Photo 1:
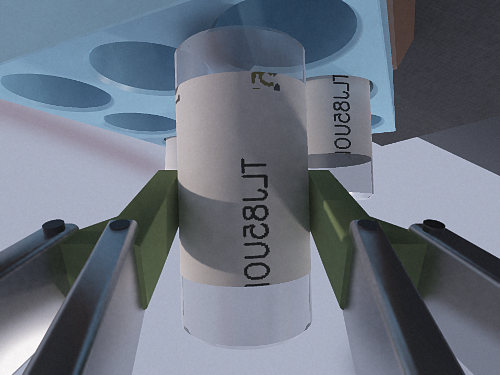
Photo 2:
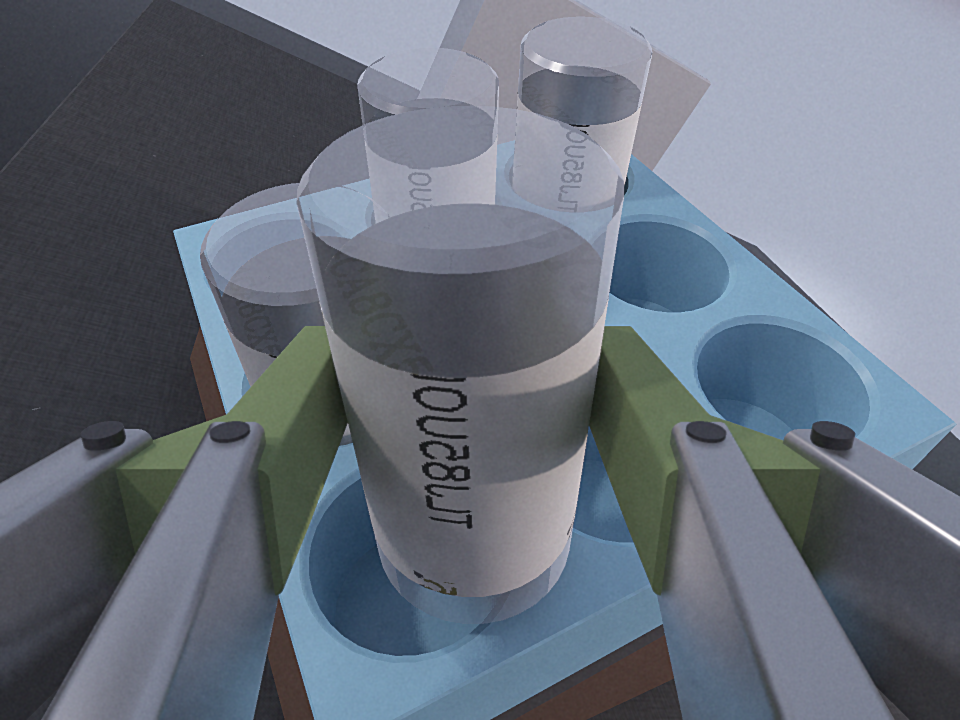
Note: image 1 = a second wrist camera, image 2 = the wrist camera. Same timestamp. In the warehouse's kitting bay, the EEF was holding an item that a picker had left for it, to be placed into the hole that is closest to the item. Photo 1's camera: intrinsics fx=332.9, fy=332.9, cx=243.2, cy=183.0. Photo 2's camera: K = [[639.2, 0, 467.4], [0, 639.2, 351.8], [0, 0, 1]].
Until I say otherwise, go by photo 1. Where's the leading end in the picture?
(239, 53)

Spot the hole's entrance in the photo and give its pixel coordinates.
(284, 41)

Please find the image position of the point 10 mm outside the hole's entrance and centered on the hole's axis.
(284, 68)

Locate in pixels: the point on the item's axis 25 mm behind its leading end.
(241, 122)

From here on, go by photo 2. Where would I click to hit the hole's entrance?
(409, 546)

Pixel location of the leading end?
(473, 533)

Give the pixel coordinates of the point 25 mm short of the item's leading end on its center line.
(471, 471)

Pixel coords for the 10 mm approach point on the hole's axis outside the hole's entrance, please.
(406, 527)

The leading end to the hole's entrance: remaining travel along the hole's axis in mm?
3.5 mm

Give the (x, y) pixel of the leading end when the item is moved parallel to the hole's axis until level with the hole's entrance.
(473, 540)

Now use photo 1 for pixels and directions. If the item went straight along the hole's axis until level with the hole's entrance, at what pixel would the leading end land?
(239, 43)

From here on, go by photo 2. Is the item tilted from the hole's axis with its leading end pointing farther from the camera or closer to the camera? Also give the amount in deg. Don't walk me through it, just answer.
6 degrees closer

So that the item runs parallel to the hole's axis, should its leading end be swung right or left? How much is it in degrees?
1 degree left

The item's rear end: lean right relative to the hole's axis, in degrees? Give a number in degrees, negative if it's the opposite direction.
-1

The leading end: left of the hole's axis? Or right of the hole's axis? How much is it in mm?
15.8 mm right
